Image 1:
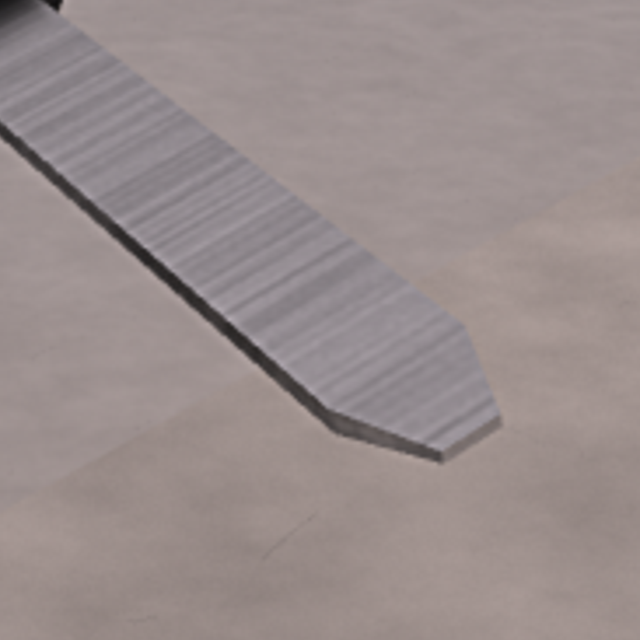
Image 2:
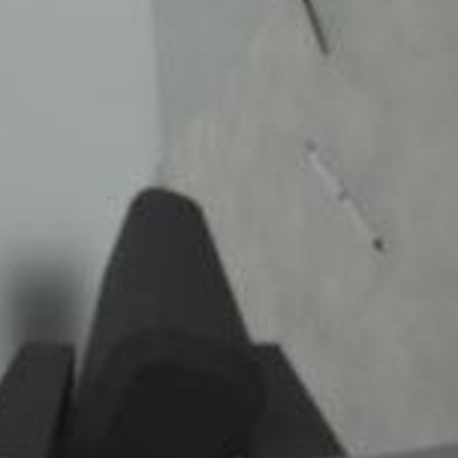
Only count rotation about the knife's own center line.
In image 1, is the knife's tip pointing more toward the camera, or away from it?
Toward
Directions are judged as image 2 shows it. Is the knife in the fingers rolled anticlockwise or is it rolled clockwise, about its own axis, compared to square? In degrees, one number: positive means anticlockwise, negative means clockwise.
-20
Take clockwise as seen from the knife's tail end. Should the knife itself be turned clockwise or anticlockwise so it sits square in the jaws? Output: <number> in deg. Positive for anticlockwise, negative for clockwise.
+20
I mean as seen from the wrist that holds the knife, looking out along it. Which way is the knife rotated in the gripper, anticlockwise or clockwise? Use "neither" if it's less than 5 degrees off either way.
Clockwise
